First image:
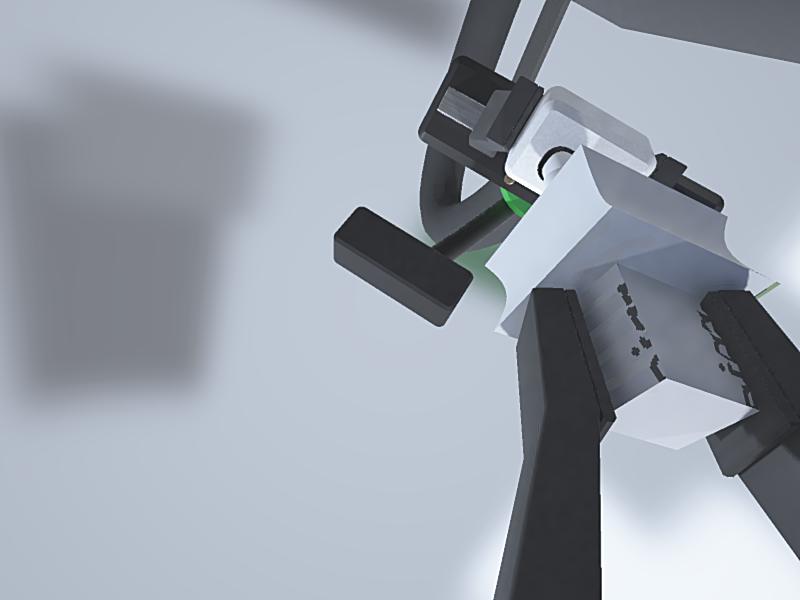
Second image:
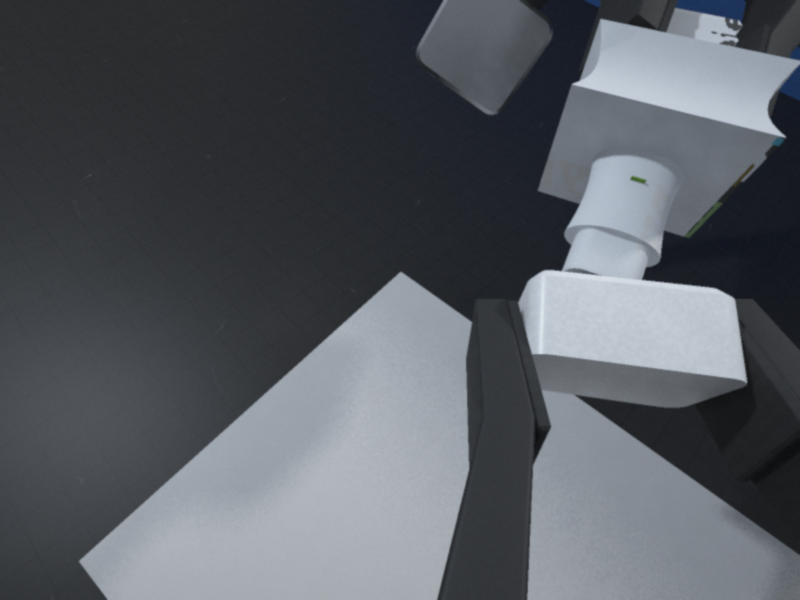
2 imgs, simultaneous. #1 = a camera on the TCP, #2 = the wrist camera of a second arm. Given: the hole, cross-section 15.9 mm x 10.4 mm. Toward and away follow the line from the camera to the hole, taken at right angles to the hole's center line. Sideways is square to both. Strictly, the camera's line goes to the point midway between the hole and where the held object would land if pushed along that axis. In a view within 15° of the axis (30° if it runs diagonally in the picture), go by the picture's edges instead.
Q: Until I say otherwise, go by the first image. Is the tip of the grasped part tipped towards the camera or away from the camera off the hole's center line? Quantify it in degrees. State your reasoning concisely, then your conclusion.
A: Tip at (568, 170)
50 mm back along its center line: (627, 310)
If it were straight, that would be at (564, 278)
The difference has a component of 37.3 px away from the camera
At about 4.38 px/mm, that's 37.3 / 4.38 = 8.5 mm
Its back end leans asin(8.5 / 50) = 10° that way, so its tip points towards the camera
Answer: towards, 10°
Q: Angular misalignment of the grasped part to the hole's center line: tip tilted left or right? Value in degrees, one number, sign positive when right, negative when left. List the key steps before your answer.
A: Tip at (568, 170)
50 mm back along its center line: (627, 310)
If it were straight, that would be at (564, 278)
The difference has a component of 66.3 px right
At about 5.93 px/mm, that's 66.3 / 5.93 = 11.2 mm
Its back end leans asin(11.2 / 50) = 13° that way, so its tip points left
Answer: -13
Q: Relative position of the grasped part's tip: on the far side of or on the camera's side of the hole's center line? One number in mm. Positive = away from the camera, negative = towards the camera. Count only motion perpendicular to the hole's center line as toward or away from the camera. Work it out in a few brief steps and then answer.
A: The first image: tip at (568, 170), hole at (568, 172)
The second image: tip at (597, 285), hole at (605, 296)
Let g be the gap along the axis, d the offset away from the first image's camera, and s the offset to the right in the first image
s ≈ -0.1 mm
In the first image it looks -0.5 mm out along the axis: 0.38 g + 0.93 d = -0.5
In the second image it looks 2.2 mm out along the axis: 0.91 g + 0.24 d - 0.34 s = 2.2
Solving: g = 2.8 mm, d = -1.7 mm
Answer: -1.7
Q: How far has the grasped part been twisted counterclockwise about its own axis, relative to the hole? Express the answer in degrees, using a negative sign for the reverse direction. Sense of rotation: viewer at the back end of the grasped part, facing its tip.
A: -1
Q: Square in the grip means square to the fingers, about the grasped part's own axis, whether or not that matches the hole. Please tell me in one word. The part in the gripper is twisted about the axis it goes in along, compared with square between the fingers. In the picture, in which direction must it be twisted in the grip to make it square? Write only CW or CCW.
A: CCW
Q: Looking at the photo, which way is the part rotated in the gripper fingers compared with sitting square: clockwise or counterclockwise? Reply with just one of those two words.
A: clockwise
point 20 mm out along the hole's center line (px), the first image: (567, 205)
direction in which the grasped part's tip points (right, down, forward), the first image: [0.04, -0.72, 0.69]
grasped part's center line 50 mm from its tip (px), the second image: (658, 104)
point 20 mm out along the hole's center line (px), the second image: (603, 208)
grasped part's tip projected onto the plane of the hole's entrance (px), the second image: (597, 299)
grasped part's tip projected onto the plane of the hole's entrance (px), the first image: (568, 166)
